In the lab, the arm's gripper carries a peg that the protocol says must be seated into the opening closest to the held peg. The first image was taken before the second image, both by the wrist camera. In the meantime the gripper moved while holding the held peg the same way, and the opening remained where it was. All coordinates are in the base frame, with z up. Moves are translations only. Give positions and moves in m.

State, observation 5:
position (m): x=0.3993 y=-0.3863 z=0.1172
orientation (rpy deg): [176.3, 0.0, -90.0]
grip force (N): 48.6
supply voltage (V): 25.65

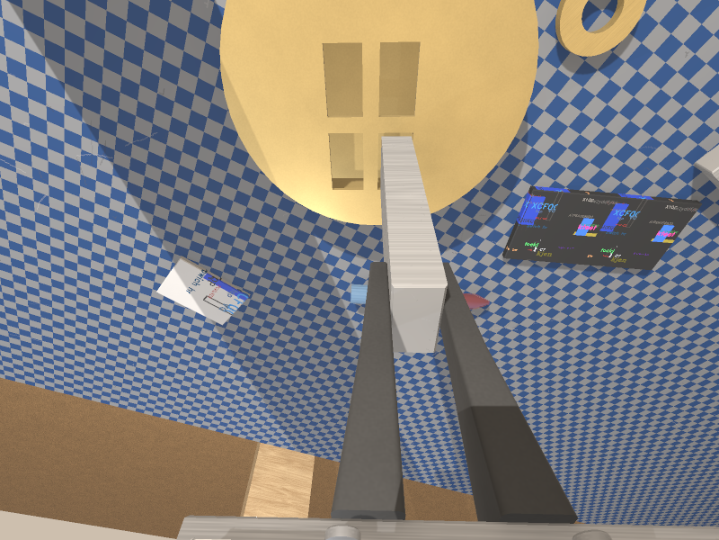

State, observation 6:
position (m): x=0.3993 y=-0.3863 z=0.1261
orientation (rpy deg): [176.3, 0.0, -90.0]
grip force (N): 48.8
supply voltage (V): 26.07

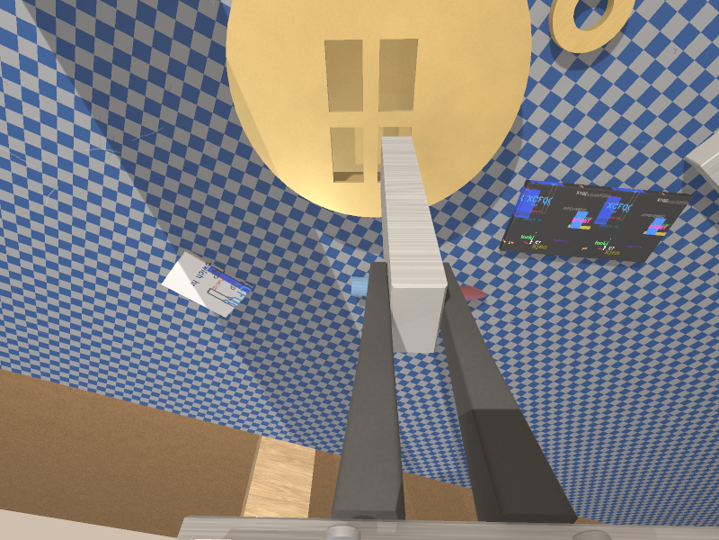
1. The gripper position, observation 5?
x=0.3993 y=-0.3863 z=0.1172

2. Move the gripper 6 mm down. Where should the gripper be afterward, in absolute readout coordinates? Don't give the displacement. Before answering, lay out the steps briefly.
Now at x=0.3993 y=-0.3863 z=0.1261
Move by x=0.0000 y=0.0000 z=-0.0060
x: 0.3993 + 0.0000 = 0.3993
y: -0.3863 + 0.0000 = -0.3863
z: 0.1261 - 0.0060 = 0.1201
So: x=0.3993 y=-0.3863 z=0.1201
